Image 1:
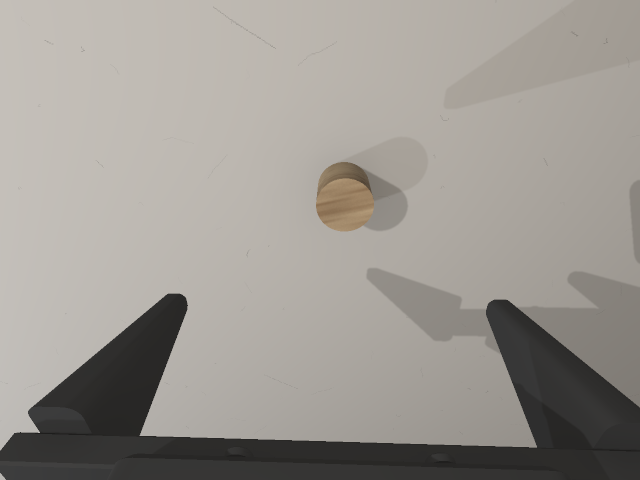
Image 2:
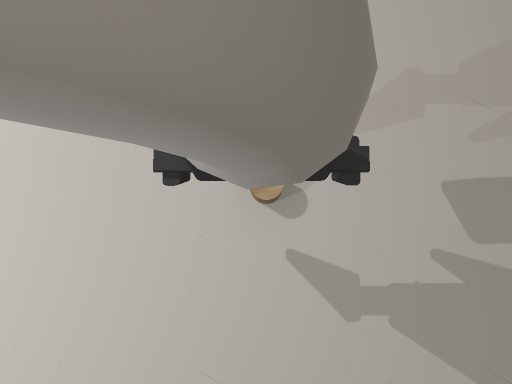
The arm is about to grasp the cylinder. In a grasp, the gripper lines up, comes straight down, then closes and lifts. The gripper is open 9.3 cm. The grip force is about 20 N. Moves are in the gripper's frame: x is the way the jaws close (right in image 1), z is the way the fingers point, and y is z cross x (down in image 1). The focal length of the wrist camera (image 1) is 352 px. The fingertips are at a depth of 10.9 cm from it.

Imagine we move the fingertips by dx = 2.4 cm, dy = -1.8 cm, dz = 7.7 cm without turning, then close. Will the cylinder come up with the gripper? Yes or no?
No

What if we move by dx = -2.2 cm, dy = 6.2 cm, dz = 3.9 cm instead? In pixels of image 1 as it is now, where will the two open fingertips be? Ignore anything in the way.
(195, 346) and (382, 350)

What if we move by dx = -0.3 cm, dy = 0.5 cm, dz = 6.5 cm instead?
(230, 221) and (425, 223)
